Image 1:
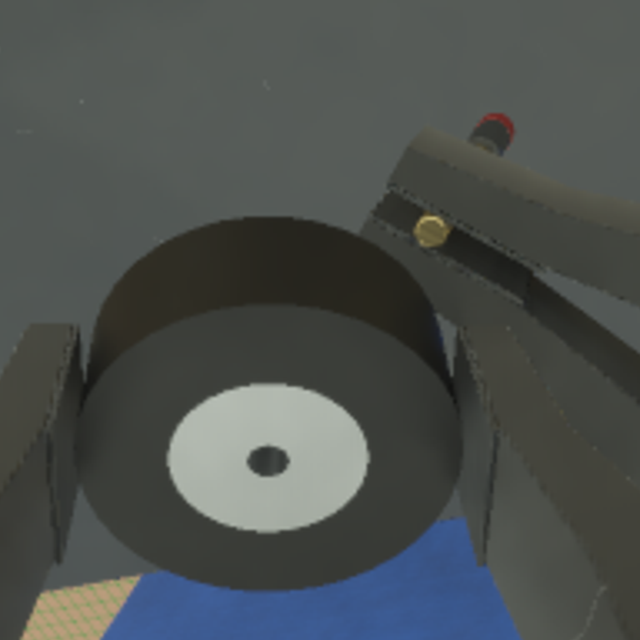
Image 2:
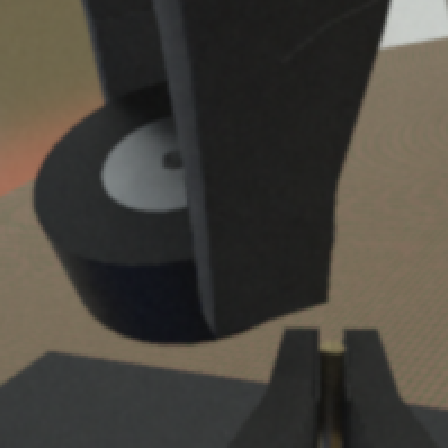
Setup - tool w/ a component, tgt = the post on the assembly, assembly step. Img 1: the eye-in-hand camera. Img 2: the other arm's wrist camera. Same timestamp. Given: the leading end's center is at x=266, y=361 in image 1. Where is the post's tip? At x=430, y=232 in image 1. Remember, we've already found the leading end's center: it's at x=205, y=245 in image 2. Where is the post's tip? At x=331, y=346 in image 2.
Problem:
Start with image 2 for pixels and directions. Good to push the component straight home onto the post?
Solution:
No. Tilt the component's rear end 10° right and 22° away from the camera, pivoting on its leading end. Move the component 20 mm right and 10 mm toward the camera. Then push it straight on.
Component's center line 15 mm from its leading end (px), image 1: x=267, y=445
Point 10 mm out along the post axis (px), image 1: x=417, y=253
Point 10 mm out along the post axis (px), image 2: x=333, y=288
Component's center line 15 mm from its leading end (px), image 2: x=180, y=172
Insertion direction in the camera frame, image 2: [-0.02, 0.90, 0.44]
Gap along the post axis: 13 mm
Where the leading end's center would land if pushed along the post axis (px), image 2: x=209, y=318
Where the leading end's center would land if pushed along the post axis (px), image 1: x=293, y=327

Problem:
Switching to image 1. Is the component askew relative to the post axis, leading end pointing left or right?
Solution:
Left
